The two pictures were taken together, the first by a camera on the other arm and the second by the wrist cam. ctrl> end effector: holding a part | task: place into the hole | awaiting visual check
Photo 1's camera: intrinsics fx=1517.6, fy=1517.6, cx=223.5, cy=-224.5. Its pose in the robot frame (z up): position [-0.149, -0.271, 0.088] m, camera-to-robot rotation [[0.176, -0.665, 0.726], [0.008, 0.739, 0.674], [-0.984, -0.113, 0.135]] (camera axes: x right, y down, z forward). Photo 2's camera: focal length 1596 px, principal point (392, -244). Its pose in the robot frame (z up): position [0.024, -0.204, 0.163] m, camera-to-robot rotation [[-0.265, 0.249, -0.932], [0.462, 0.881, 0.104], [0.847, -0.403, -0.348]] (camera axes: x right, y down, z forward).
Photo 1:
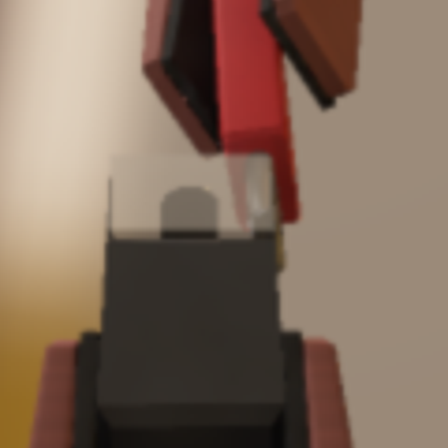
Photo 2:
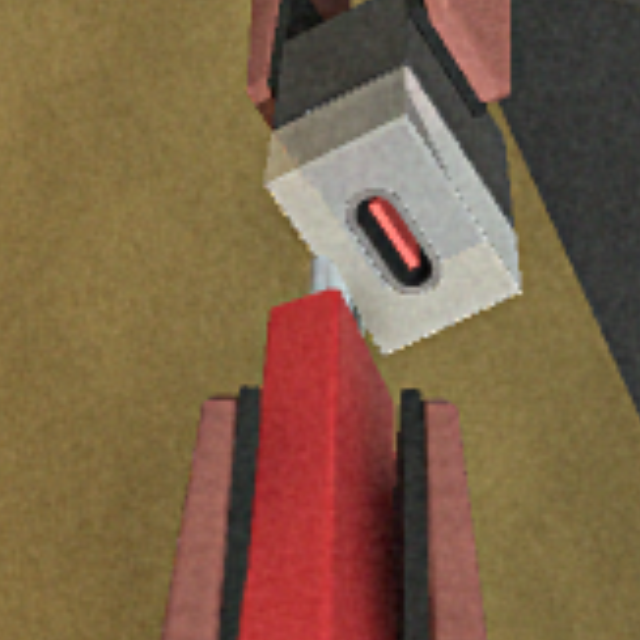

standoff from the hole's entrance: 0.2 mm
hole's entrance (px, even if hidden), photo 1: (189, 231)
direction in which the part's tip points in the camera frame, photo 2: [-0.01, -0.32, 0.95]
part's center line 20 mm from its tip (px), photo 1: (254, 80)
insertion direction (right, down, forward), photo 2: [0.01, -0.32, 0.95]
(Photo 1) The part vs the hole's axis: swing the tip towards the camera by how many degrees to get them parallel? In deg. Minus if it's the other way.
0
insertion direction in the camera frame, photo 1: [0.02, 0.53, -0.85]
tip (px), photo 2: (334, 296)
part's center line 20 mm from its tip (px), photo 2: (328, 484)
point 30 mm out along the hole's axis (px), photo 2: (390, 542)
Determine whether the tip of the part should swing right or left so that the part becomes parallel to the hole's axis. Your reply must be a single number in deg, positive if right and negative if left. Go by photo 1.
-1
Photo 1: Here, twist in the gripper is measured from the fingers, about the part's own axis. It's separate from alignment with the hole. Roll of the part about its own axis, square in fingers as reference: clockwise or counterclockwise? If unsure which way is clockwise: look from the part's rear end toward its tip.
counterclockwise
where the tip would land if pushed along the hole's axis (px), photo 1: (267, 247)
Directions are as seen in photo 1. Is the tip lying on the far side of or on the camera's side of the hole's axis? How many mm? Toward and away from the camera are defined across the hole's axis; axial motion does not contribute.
2.2 mm to the far side
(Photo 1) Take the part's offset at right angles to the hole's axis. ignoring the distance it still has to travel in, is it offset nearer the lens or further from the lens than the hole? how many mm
further from the lens, 2.2 mm
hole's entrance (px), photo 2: (394, 241)
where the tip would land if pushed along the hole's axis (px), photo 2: (334, 294)
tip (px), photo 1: (267, 245)
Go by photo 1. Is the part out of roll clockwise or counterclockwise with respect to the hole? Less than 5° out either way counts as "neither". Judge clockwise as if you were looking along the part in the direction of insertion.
clockwise
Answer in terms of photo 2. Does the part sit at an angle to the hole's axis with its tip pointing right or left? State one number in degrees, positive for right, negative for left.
-1
